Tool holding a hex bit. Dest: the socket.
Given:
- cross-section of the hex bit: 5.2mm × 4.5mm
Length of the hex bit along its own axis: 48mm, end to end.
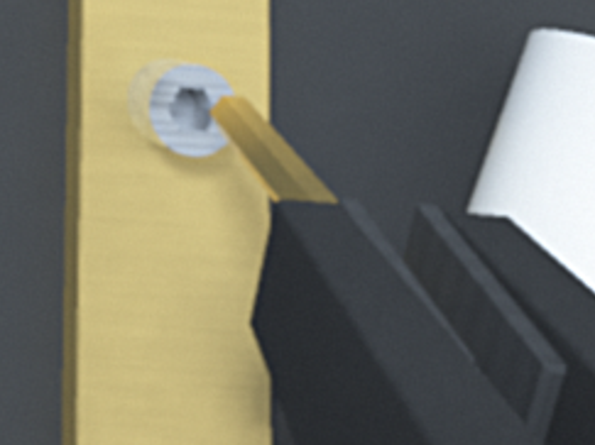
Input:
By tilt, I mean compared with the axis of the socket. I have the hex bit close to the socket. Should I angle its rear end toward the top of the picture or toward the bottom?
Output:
Top
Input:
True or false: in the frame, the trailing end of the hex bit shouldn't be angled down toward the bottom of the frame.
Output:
True
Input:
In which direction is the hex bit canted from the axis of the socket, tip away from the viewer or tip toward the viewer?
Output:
Away
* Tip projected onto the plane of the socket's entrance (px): [188, 100]
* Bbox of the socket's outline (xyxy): [171, 88, 215, 132]
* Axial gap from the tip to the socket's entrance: 12 mm
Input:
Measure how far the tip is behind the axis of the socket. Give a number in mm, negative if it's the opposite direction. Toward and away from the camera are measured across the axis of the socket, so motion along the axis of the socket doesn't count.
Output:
-1
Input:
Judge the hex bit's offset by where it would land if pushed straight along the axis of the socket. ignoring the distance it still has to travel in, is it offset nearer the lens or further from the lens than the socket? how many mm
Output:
nearer the lens, 1 mm
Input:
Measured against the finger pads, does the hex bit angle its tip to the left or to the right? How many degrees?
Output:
4° right
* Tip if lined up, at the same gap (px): [236, 123]
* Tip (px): [230, 113]
